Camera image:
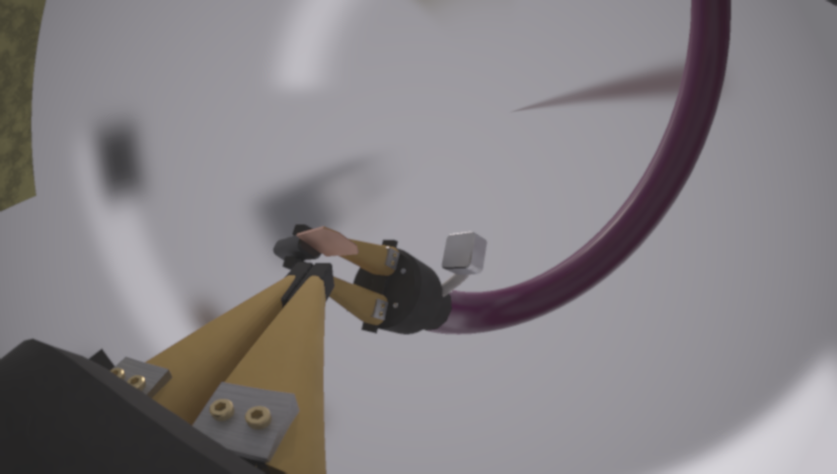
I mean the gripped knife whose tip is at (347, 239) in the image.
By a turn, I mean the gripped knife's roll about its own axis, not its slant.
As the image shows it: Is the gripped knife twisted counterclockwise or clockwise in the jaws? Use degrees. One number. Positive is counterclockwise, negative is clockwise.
-13.3
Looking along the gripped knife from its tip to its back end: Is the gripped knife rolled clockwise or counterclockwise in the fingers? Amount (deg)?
Clockwise, 13.3°
